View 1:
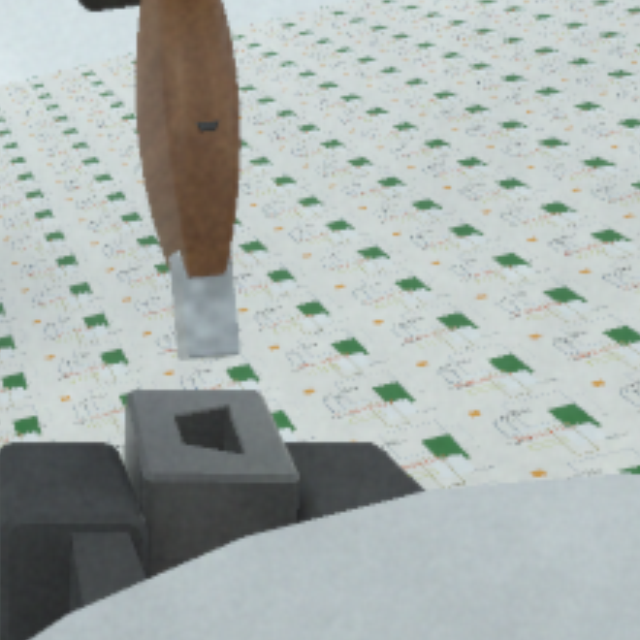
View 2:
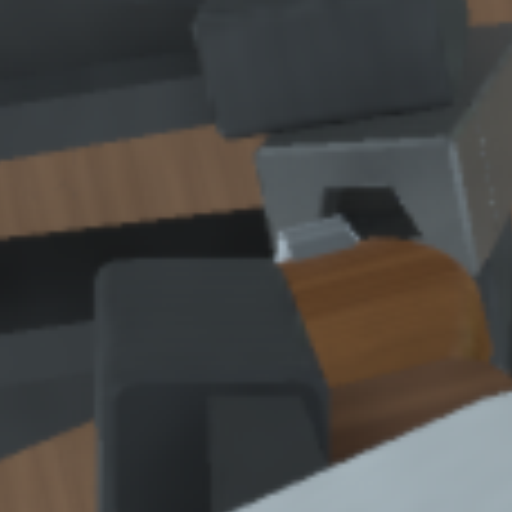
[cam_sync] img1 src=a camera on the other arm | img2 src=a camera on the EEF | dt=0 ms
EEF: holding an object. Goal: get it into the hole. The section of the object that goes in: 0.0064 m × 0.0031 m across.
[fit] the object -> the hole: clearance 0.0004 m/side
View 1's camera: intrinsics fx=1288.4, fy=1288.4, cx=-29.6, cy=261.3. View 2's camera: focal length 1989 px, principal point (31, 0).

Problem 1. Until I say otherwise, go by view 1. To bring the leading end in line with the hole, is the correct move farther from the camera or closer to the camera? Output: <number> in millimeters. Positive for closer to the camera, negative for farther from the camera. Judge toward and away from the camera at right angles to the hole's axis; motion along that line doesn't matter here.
-1
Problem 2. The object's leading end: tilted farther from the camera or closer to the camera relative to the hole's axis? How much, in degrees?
25 deg closer
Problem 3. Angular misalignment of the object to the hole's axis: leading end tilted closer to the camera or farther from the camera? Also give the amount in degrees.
25 deg closer
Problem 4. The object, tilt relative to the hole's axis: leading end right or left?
Right
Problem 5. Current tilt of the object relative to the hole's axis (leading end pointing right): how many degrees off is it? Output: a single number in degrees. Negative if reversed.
+8
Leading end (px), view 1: (206, 358)
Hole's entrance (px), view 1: (207, 428)
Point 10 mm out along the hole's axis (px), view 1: (215, 291)
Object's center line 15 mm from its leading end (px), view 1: (186, 136)
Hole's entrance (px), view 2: (362, 215)
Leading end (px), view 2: (316, 244)
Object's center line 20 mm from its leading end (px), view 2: (366, 350)
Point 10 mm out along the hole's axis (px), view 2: (318, 279)
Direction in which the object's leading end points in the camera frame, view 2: [0.01, -0.16, 0.99]
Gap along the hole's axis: 6 mm
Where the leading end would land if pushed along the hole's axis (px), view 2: (341, 208)
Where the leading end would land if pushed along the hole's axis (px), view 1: (201, 437)
